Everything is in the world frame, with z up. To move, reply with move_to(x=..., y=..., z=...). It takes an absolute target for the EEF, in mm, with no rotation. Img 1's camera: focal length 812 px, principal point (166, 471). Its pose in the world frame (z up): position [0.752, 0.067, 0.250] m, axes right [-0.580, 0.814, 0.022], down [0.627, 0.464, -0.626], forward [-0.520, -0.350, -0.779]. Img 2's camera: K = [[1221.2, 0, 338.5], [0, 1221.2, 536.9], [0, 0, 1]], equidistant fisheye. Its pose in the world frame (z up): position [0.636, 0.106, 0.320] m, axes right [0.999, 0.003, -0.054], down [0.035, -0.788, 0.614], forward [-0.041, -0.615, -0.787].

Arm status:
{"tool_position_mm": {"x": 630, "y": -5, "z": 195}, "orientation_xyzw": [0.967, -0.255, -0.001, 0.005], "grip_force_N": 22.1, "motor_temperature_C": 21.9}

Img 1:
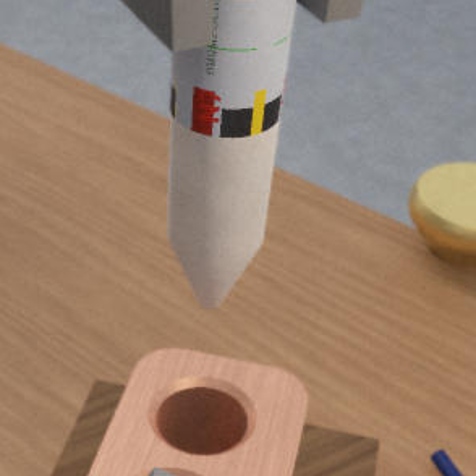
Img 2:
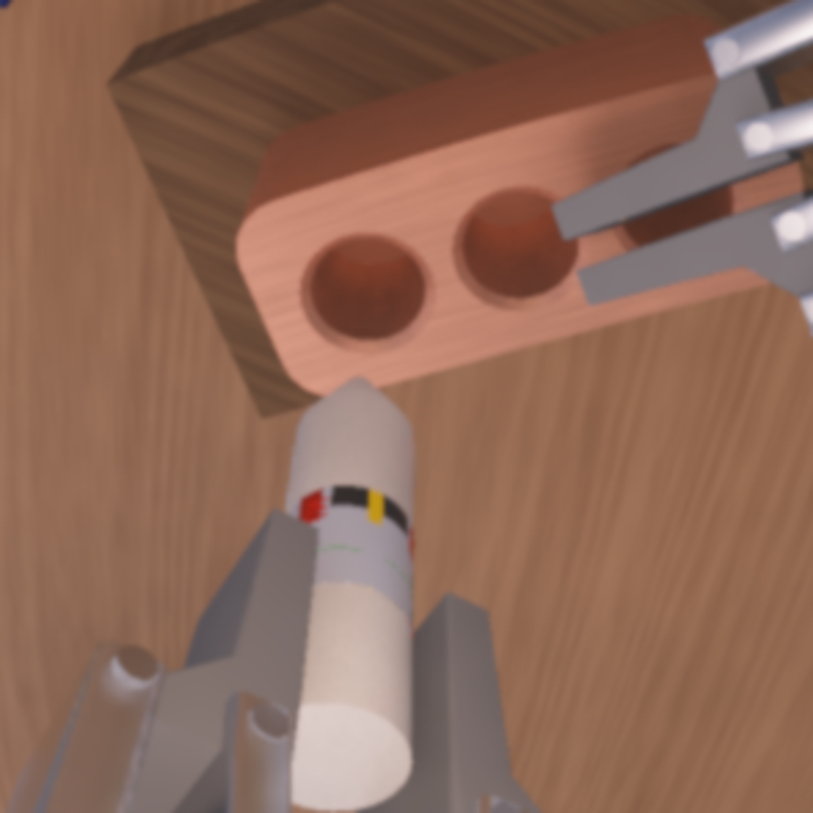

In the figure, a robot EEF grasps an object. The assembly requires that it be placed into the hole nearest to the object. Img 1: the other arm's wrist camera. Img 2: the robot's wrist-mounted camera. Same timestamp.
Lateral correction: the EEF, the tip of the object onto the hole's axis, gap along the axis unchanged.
move_to(x=630, y=-4, z=195)
